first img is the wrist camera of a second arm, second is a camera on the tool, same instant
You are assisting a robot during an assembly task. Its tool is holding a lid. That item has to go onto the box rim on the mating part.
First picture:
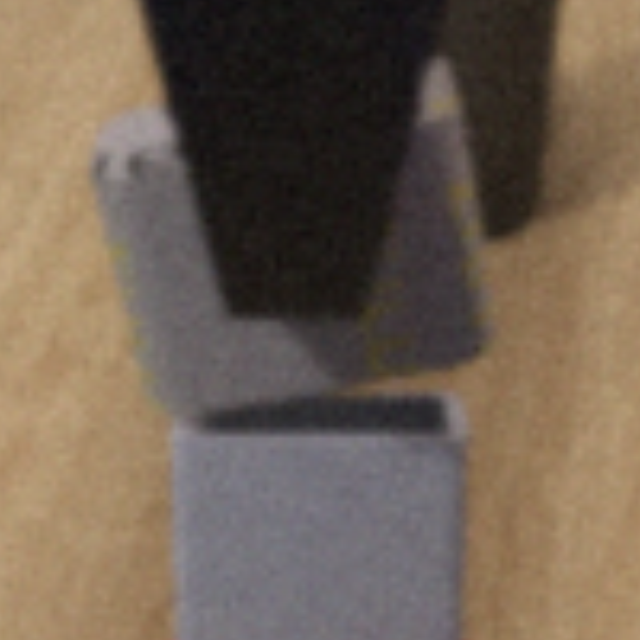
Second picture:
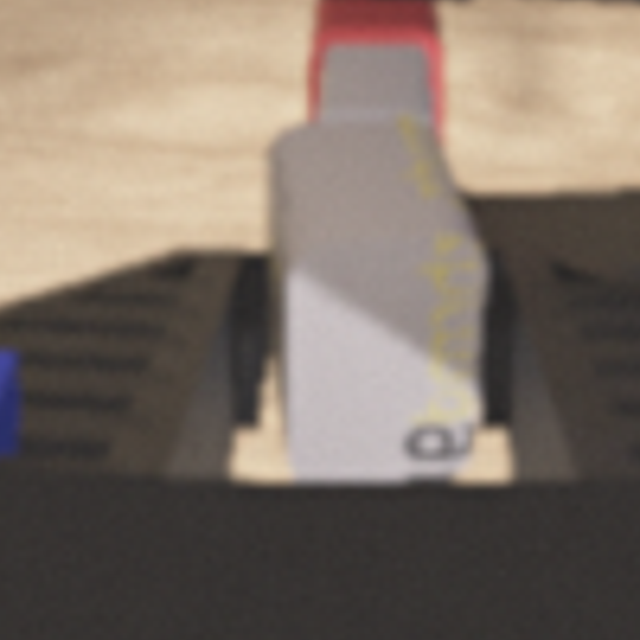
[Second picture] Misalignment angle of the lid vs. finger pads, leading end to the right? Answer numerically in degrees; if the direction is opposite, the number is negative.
-9
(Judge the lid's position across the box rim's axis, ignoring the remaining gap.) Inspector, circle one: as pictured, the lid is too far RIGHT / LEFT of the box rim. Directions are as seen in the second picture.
Left
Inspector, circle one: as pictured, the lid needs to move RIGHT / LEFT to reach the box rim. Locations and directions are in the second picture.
Right
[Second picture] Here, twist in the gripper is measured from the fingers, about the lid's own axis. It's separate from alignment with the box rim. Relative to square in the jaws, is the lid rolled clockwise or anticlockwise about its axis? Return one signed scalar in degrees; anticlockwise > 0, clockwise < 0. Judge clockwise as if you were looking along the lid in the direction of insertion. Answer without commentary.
-1
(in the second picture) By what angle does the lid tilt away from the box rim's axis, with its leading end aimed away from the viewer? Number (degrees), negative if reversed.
-11
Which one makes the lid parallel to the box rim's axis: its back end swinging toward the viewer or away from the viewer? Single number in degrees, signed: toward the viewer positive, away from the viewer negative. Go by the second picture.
11
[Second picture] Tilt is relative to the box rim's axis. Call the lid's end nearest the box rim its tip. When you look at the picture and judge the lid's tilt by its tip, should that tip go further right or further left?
The tip should go further right.
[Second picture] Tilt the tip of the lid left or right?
Right
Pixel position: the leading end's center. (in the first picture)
(320, 348)
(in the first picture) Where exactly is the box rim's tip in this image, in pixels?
(319, 414)
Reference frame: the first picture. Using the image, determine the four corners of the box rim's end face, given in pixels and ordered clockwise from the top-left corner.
(180, 391), (459, 391), (470, 438), (169, 438)
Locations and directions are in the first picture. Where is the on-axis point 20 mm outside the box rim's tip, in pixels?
(319, 103)
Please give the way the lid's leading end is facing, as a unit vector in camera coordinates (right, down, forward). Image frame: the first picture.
[0.19, 0.95, 0.26]
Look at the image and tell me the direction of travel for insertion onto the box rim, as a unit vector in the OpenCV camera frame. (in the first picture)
[0.00, 0.99, 0.11]
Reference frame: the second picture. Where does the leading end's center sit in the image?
(351, 242)
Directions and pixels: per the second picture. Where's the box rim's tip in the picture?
(375, 223)
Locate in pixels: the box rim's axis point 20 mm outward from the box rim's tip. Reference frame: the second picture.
(374, 337)
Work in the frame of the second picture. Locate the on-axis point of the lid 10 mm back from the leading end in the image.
(371, 319)
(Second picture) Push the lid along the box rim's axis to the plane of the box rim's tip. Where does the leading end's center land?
(352, 222)
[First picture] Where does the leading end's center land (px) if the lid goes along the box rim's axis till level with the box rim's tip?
(320, 405)
